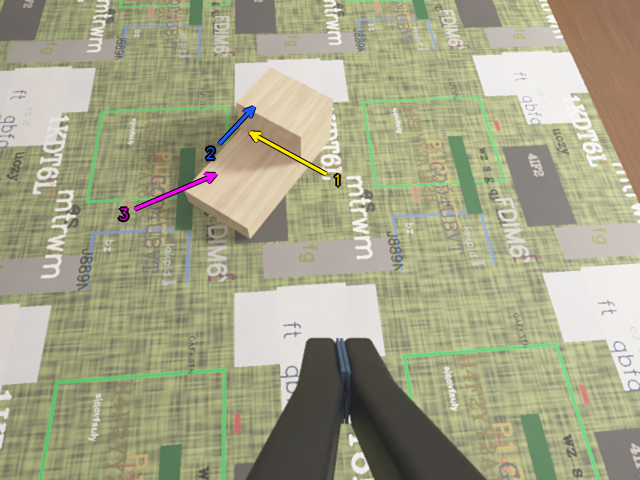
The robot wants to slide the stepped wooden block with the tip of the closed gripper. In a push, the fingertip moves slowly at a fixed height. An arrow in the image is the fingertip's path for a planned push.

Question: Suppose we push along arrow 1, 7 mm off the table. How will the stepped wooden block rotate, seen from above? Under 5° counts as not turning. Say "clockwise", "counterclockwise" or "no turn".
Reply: counterclockwise

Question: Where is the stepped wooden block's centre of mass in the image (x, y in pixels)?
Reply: (271, 143)
